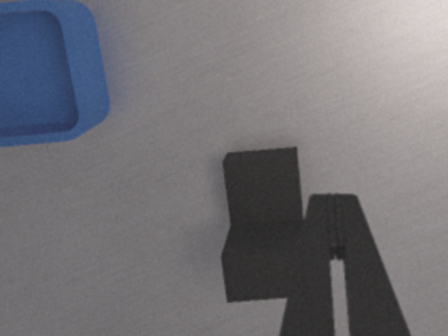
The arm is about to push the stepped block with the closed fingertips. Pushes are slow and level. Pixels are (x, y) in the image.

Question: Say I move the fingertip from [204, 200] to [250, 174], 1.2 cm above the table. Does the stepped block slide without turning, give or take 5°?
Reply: No
